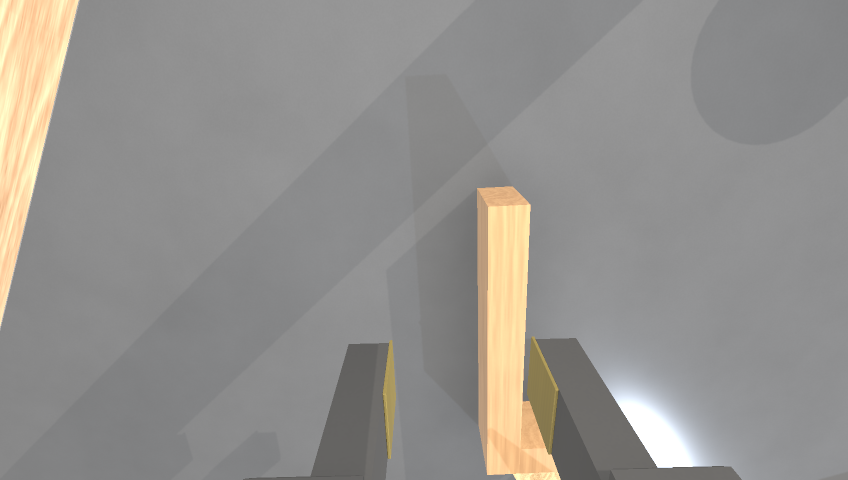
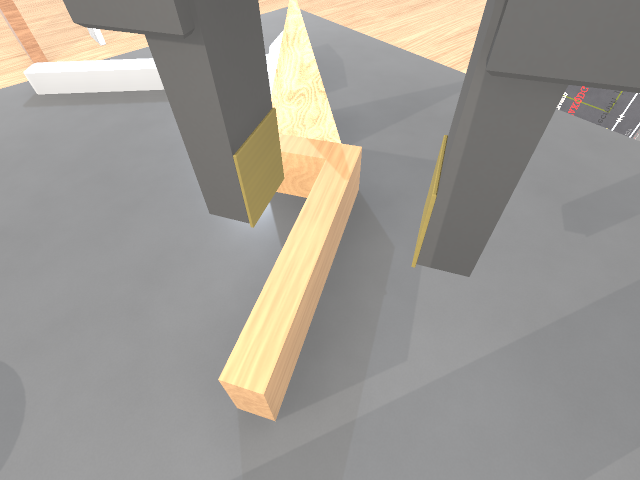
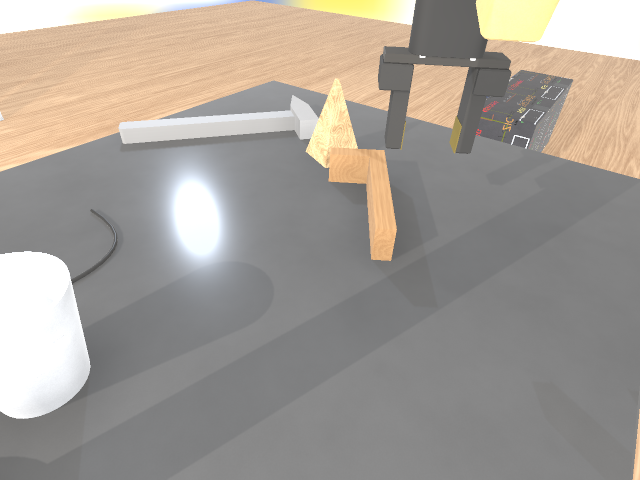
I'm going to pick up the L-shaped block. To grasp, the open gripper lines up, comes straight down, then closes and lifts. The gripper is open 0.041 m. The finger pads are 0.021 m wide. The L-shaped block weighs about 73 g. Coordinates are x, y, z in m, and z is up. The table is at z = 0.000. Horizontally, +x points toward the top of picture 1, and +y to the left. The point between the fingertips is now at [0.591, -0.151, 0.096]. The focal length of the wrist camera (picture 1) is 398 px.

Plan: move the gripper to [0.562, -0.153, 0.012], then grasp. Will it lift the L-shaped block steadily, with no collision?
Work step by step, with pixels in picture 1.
Open fingertips: [410, 310] and [488, 308]
Their height above the table: 0.012 m
Way in: a finger hits the L-shaped block at [518, 348].
Answer: No
